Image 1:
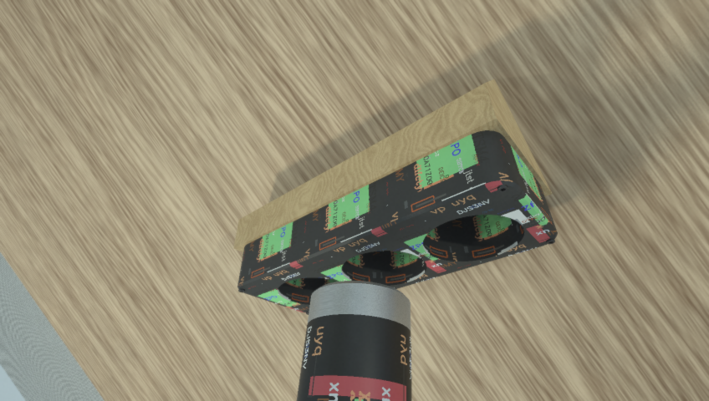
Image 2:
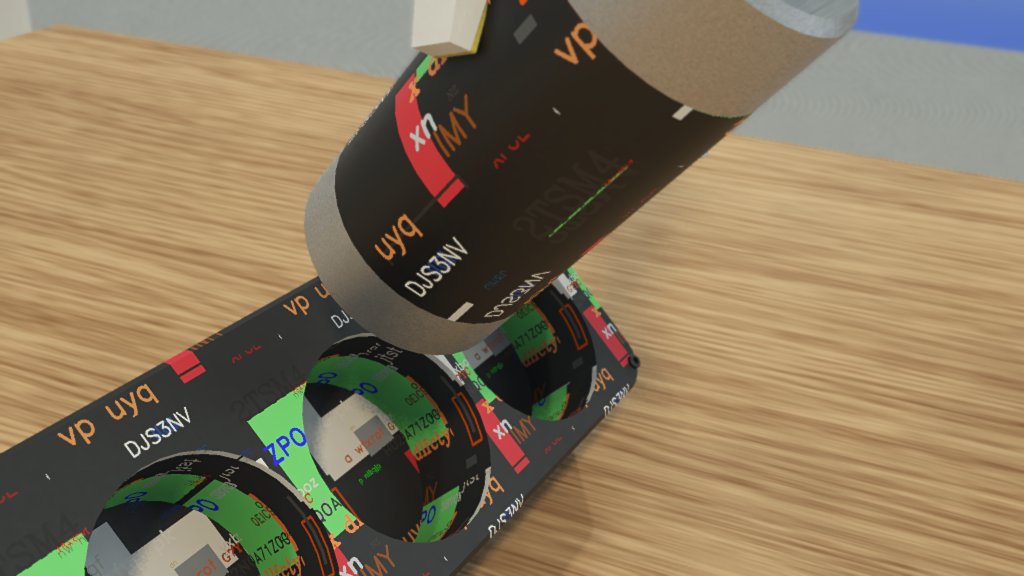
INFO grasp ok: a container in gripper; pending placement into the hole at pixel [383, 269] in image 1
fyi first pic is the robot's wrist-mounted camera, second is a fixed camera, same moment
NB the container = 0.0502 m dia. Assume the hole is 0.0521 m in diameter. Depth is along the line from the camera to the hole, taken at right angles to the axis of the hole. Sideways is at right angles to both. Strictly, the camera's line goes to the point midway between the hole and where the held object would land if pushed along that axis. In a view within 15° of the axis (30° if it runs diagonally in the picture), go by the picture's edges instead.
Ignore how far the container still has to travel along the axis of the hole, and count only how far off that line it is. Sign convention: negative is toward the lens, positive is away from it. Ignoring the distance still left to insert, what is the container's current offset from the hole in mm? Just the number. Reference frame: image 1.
-29
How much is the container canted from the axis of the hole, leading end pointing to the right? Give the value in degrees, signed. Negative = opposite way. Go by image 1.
+4
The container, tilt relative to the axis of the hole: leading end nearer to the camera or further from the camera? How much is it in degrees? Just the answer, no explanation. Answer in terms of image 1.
0°
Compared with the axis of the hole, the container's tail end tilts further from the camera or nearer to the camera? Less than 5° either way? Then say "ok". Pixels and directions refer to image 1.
ok
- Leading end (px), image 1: (360, 298)
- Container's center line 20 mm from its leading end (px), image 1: (358, 339)
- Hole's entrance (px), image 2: (401, 433)
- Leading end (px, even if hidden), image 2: (405, 257)
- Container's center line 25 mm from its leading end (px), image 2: (465, 195)
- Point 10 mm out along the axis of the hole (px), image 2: (426, 416)
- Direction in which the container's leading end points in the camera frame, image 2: [-0.56, 0.49, 0.67]
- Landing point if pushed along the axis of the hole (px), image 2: (339, 314)
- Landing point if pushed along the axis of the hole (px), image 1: (359, 249)
